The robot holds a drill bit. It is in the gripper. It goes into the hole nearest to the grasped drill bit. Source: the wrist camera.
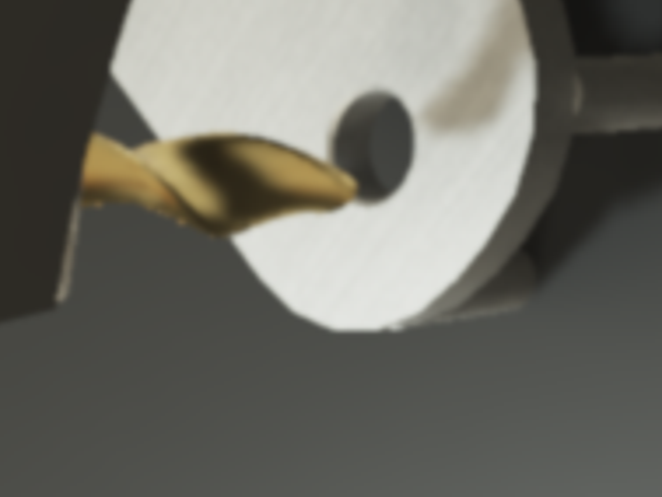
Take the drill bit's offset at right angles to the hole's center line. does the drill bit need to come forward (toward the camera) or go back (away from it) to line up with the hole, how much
back, 3.0 mm
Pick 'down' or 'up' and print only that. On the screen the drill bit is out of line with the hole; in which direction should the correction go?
up
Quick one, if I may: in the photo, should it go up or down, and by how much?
Up, 2.8 mm
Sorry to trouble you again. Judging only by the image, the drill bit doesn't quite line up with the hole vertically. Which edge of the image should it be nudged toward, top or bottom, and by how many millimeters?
Top, 2.8 mm
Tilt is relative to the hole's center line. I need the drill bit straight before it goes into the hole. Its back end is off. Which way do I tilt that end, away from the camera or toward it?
Toward the camera.
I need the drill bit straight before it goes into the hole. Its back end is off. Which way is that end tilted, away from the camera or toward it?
Away from the camera.
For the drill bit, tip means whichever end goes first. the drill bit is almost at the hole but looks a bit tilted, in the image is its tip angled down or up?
its tip is angled down.
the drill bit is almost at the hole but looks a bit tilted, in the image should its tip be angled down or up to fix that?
its tip should be angled up.
